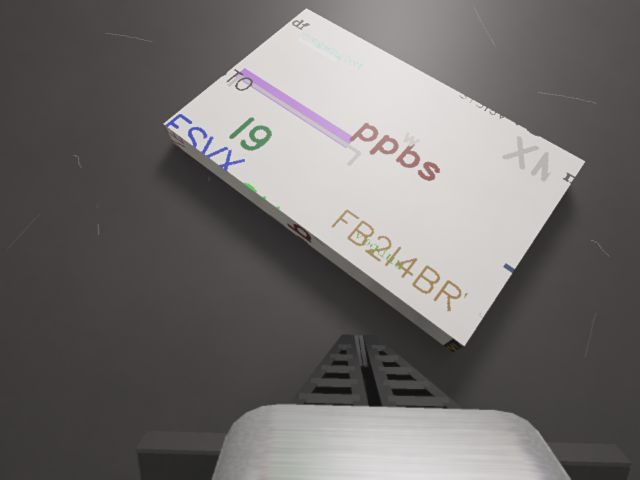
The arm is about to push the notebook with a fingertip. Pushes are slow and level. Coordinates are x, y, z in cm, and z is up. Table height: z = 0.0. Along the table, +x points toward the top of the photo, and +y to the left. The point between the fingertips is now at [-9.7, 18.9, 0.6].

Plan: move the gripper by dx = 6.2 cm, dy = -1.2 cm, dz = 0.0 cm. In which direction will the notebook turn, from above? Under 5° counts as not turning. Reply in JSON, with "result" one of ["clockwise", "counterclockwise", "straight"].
{"result": "counterclockwise"}

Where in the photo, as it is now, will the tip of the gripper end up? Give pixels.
[380, 190]

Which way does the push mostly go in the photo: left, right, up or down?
up

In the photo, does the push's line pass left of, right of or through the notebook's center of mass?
Right of it

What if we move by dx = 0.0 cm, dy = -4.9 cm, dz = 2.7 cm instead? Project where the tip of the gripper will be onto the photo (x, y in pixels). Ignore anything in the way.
[533, 323]

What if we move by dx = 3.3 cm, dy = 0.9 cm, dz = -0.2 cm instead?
[332, 257]
